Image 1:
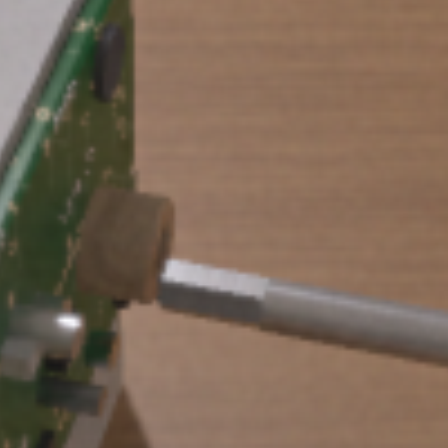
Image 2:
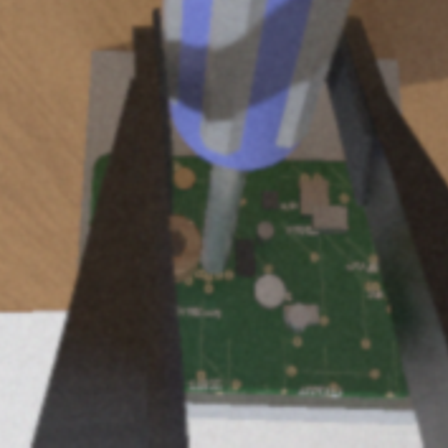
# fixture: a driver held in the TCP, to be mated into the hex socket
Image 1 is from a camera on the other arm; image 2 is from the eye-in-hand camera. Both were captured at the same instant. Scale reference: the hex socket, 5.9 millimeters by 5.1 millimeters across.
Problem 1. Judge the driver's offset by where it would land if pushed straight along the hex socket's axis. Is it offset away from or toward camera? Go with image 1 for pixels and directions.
Toward
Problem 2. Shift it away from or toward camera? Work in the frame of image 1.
Away
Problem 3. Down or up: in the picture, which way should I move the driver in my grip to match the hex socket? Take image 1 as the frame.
up
